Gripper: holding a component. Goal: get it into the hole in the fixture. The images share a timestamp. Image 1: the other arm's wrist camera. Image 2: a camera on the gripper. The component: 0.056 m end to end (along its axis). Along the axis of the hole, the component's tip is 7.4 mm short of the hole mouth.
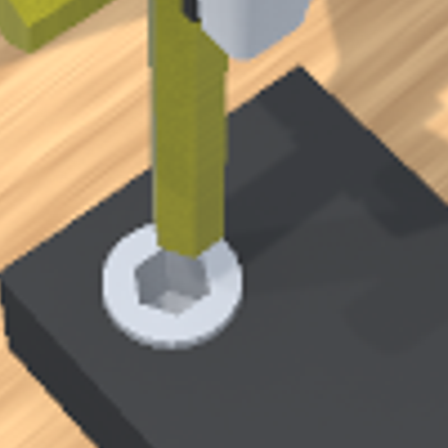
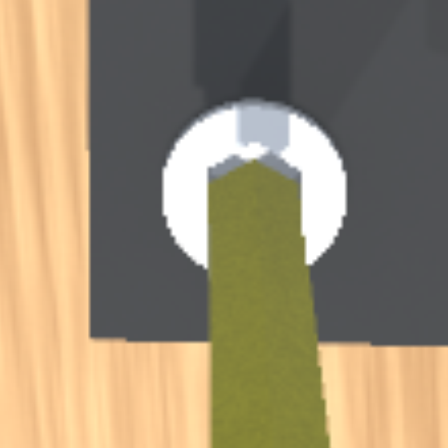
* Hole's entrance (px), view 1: (171, 280)
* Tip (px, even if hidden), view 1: (187, 229)
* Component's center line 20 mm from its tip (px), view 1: (187, 117)
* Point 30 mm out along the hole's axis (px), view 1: (163, 109)
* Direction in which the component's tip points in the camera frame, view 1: [0.03, 0.55, 0.83]
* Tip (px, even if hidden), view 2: (253, 205)
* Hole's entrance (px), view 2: (254, 194)
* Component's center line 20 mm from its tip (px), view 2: (261, 336)
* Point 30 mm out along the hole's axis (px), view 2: (249, 390)
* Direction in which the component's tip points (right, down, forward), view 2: [0.00, -0.18, 0.98]
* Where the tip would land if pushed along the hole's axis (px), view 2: (254, 165)
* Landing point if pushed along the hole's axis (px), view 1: (189, 268)
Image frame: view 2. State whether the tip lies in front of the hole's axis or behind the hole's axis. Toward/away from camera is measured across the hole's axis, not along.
In front
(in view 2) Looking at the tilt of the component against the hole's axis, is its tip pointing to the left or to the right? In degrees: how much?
Left, 2°
